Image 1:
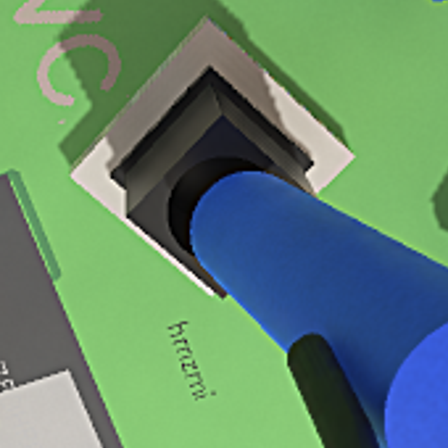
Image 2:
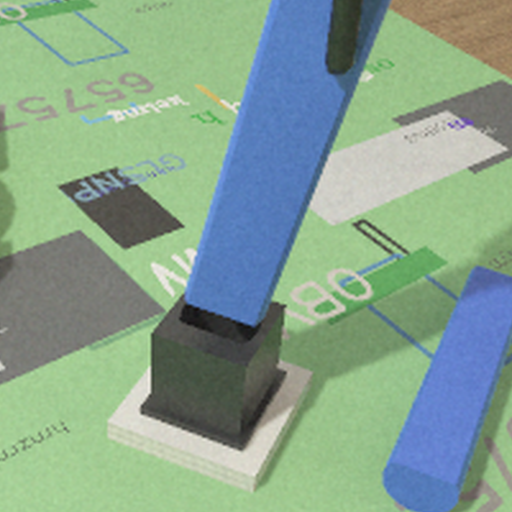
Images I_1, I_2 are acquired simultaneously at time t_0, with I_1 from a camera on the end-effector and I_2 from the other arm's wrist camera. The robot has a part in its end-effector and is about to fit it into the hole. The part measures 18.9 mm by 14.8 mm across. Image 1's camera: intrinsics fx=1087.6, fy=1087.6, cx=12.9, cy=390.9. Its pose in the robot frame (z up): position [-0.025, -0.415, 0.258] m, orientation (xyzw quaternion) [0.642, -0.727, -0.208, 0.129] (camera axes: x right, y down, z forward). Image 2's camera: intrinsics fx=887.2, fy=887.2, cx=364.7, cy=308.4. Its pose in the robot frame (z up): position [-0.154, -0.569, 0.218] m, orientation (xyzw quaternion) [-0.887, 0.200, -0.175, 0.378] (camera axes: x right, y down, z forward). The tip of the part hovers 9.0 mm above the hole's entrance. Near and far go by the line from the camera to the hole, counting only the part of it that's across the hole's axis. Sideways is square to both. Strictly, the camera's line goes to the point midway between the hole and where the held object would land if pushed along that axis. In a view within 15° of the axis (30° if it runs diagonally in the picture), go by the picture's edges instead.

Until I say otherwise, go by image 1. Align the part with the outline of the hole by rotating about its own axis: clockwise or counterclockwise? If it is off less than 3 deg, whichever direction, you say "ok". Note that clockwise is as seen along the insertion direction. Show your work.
Across its leading end, its midline runs from (217, 278) to (277, 178)
Matched to the hole, that would run from (208, 271) to (286, 184)
So it's rolled about 12° counterclockwise
=> clockwise
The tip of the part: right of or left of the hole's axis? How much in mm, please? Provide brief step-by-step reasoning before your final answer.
Leading end at (246, 228), hole at (222, 210)
Gap along the axis ≈ 9.0 mm
Pushed straight in, it lands at (241, 211)
Its miss has a component of 17.6 px right
Scale that way ≈ 5.96 px/mm
Offset = 17.6 / 5.96 = 3.0 mm
=> 3.0 mm right
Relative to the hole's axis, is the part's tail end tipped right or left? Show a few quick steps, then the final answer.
Leading end at (246, 228)
50 mm back along its center line: (353, 309)
If it were straight, that would be at (290, 363)
The difference has a component of 75.7 px right
At about 8.43 px/mm, that's 75.7 / 8.43 = 9.0 mm
Its tail end leans asin(9.0 / 50) = 10° that way, so its leading end points left
=> right
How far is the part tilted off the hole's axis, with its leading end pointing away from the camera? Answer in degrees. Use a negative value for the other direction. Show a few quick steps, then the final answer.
Leading end at (246, 228)
50 mm back along its center line: (353, 309)
If it were straight, that would be at (290, 363)
The difference has a component of 30.6 px closer to the camera
At about 7.23 px/mm, that's 30.6 / 7.23 = 4.2 mm
Its tail end leans asin(4.2 / 50) = 5° that way, so its leading end points farther from the camera
=> 5
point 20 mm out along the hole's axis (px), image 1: (234, 251)
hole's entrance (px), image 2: (221, 318)
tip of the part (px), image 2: (226, 298)
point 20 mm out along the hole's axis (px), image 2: (225, 252)
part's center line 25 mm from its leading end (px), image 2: (254, 218)
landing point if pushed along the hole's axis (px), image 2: (224, 327)
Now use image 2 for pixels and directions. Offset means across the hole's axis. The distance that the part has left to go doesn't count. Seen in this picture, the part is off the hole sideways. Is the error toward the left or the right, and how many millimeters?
Toward the right, 0.9 mm
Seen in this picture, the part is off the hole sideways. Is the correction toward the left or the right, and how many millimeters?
Toward the left, 0.9 mm
